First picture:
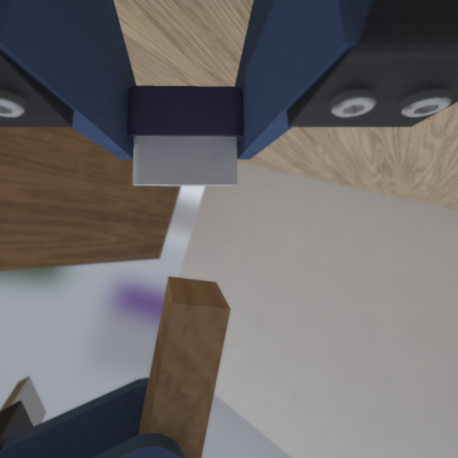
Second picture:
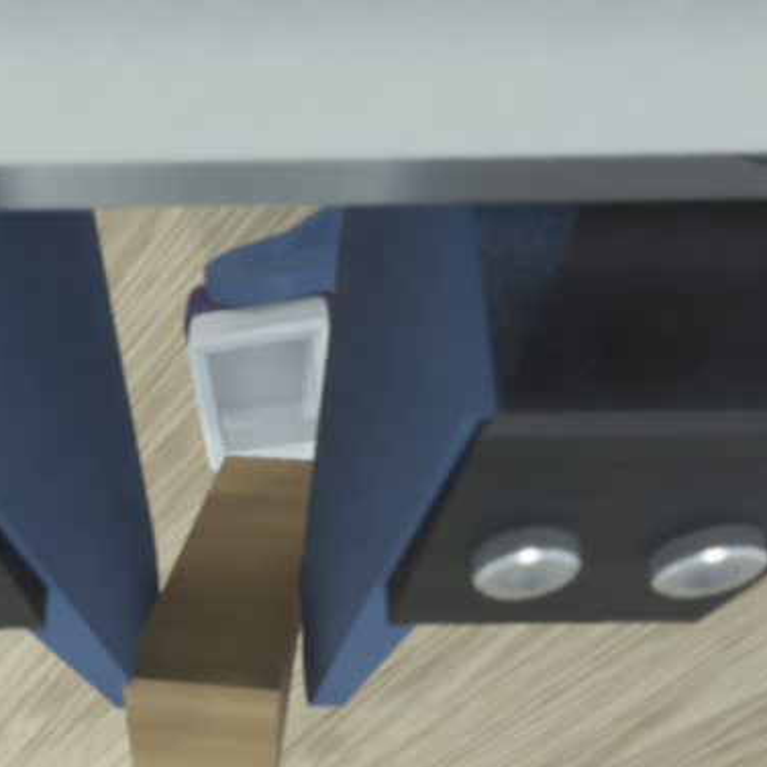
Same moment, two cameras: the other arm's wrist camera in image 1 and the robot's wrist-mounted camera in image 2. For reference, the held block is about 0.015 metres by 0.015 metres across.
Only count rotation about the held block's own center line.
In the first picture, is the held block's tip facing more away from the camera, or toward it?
Toward
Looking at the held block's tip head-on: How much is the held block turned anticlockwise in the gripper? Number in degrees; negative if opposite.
0.9
